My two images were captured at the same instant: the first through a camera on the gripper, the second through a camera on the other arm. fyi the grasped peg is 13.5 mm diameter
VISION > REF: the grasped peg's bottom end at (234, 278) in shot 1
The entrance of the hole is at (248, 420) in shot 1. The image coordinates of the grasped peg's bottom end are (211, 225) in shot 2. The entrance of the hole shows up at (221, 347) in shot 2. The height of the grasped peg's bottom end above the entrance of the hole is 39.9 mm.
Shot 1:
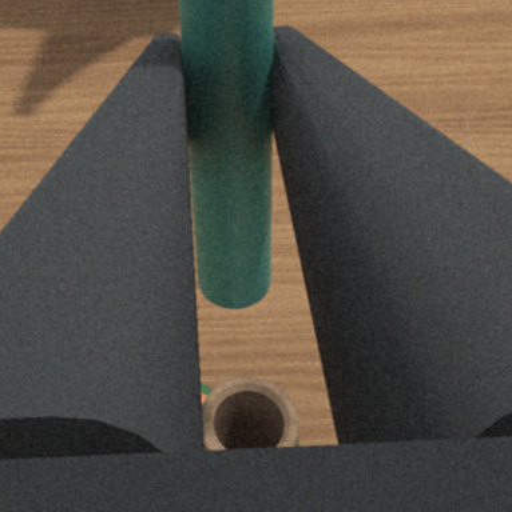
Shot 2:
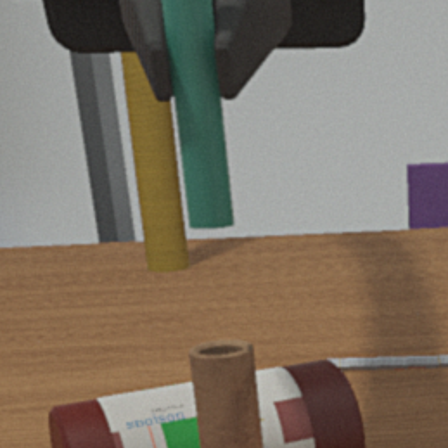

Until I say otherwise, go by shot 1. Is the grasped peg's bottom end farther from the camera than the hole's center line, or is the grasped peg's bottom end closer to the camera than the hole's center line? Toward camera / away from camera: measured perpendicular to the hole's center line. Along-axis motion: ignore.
farther
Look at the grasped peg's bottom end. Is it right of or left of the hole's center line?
left
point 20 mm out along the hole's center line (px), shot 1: (247, 365)
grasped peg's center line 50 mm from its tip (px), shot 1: (228, 74)
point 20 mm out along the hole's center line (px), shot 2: (214, 286)
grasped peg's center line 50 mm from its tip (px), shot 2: (192, 48)
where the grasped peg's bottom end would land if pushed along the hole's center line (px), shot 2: (226, 352)
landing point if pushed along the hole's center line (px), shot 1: (237, 395)
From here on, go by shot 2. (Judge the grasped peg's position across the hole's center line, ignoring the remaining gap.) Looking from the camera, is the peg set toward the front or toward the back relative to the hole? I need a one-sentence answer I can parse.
It is set toward the front.
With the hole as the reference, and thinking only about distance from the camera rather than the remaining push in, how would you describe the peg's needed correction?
Further from the camera
